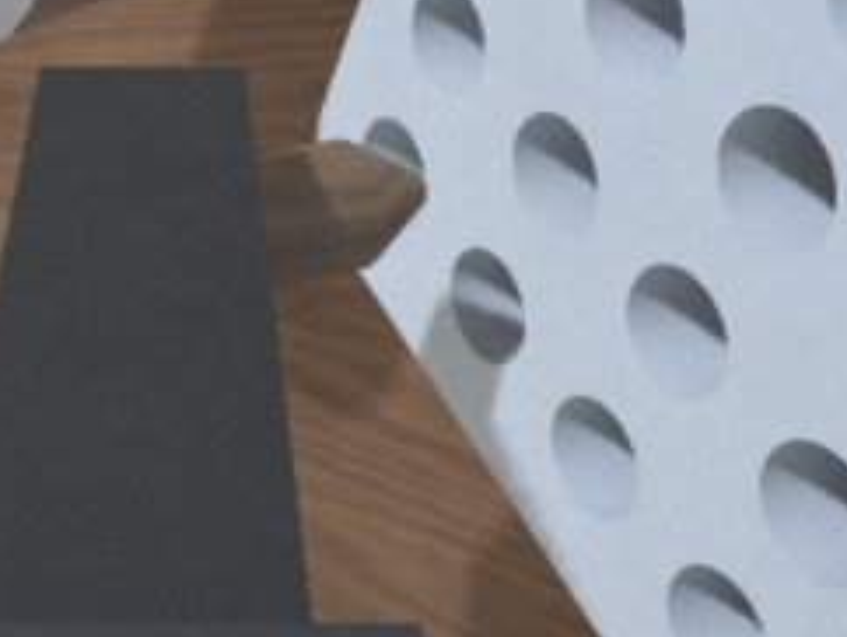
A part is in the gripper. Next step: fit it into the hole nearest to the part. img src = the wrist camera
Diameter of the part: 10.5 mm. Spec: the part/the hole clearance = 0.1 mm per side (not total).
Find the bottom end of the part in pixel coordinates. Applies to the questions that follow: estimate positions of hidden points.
(415, 188)

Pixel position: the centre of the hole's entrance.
(553, 176)

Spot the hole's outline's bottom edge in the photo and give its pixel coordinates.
(569, 240)

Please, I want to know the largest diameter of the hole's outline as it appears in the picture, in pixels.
132

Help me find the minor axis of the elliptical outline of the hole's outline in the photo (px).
82

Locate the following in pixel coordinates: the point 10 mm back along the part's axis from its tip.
(309, 213)

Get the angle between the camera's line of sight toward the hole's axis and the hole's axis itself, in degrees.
53

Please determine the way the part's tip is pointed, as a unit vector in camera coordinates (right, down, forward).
[0.89, -0.19, 0.42]

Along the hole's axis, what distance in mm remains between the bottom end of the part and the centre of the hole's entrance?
11 mm

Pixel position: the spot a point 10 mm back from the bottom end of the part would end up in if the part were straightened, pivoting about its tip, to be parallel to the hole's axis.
(309, 213)

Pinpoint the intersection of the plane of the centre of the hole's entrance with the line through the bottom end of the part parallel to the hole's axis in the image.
(525, 163)

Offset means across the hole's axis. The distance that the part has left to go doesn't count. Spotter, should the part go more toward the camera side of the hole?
Yes

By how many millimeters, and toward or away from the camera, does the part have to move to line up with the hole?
3 mm toward the camera.
